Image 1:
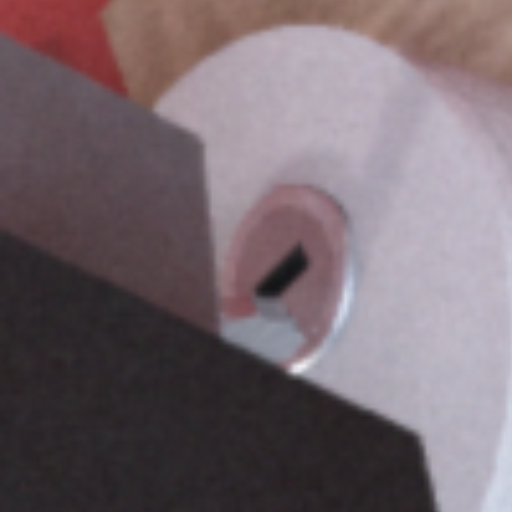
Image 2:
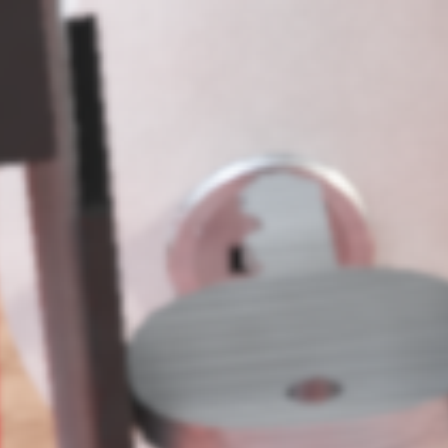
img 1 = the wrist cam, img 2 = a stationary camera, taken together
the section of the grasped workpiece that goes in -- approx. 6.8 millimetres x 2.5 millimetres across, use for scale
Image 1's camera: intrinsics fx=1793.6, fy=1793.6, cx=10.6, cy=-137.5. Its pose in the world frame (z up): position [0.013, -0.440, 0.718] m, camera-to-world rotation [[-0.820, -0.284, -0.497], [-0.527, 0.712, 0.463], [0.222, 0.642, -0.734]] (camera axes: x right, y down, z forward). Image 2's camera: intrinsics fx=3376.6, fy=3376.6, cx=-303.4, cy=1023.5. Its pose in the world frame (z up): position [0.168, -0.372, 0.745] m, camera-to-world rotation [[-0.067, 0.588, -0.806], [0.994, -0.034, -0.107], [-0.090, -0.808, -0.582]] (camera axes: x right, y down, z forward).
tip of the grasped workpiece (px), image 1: (292, 338)
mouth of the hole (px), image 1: (282, 277)
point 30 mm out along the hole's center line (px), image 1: (5, 214)
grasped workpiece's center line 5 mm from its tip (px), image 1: (248, 329)
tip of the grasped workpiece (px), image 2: (274, 188)
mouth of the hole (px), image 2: (271, 258)
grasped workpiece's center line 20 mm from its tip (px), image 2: (293, 290)
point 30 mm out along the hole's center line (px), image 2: (299, 419)
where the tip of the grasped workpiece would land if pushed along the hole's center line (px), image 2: (273, 180)
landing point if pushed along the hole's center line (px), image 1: (307, 341)
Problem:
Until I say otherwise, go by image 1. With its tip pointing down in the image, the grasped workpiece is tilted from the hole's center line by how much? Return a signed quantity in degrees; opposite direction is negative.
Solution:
0.0
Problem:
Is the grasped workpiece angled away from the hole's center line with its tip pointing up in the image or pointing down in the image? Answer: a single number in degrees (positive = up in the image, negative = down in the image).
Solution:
0.0
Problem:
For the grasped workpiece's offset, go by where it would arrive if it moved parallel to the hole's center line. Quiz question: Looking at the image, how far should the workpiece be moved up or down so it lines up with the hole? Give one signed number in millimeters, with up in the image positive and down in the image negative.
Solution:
+4.9 mm
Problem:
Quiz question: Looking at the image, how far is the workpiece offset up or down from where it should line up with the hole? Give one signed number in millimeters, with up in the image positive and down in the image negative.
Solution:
-4.9 mm
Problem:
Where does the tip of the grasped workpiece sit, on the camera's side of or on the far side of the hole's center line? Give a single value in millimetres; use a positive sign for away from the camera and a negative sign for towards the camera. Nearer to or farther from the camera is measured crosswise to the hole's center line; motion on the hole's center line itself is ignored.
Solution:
-4.6
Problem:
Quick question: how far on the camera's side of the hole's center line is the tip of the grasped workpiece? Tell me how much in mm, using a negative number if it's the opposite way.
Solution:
4.6
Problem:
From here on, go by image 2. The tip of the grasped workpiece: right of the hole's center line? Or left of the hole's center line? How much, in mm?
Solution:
1.3 mm right
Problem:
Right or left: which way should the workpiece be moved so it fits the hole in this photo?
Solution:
left
